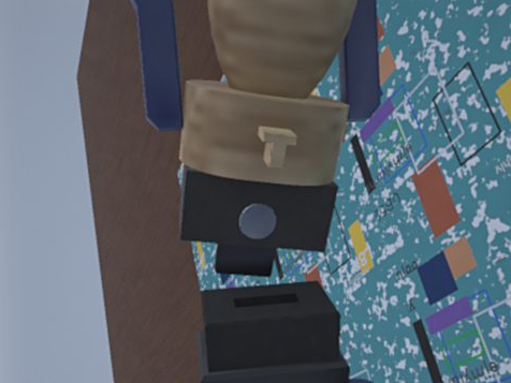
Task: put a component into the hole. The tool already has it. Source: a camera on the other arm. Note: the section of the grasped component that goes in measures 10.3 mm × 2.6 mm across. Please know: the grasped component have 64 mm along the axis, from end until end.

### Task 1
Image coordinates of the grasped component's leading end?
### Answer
(242, 272)
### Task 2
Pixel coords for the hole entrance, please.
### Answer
(266, 300)
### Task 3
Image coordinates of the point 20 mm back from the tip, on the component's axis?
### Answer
(258, 164)
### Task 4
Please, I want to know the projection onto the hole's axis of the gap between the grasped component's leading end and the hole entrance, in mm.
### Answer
4.5
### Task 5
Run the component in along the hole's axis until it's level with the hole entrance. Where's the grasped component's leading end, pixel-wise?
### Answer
(243, 295)
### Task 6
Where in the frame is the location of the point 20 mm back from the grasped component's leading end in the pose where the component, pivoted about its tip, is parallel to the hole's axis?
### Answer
(237, 161)
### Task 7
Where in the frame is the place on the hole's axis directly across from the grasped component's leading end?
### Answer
(265, 277)
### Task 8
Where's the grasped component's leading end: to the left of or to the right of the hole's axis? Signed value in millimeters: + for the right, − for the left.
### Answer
-4.2
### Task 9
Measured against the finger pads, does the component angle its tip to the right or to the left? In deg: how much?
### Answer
9.5° left
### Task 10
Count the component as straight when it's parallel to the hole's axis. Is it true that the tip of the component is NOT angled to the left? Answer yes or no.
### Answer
no
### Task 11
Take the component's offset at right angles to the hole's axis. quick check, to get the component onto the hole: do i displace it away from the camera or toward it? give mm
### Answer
toward the camera, 2.8 mm
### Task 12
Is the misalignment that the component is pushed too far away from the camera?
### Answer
Yes
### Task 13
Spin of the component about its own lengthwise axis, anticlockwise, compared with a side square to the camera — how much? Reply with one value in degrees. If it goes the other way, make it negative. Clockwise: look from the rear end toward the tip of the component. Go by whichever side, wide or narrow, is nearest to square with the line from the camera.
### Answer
9.8
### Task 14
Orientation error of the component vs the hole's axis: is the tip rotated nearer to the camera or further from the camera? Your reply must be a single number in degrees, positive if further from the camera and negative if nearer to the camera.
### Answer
2.9
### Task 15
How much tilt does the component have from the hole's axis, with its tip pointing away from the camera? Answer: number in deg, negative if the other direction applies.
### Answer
2.9
